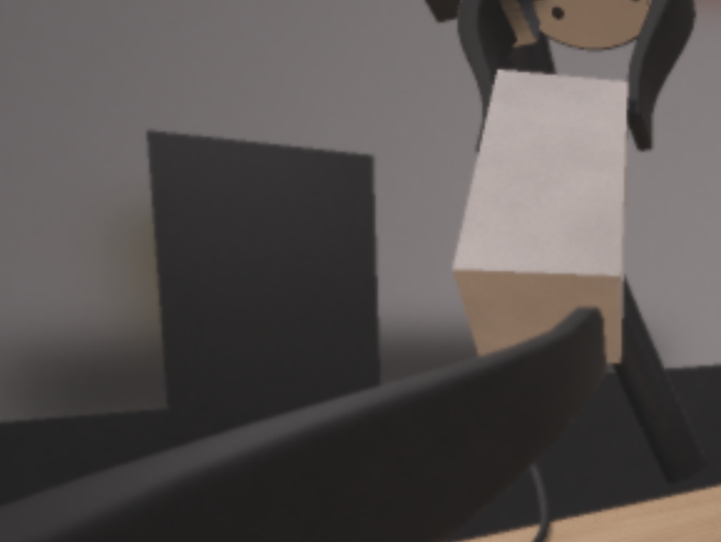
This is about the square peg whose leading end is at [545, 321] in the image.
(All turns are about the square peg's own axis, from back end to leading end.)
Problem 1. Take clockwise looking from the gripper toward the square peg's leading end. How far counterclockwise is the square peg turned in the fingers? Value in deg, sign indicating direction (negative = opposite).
19.0

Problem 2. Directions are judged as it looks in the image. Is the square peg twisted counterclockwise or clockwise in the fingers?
Clockwise

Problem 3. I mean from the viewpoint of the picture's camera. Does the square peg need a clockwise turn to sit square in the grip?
No

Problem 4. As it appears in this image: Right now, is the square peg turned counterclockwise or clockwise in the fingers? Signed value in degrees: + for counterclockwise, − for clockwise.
-19.0
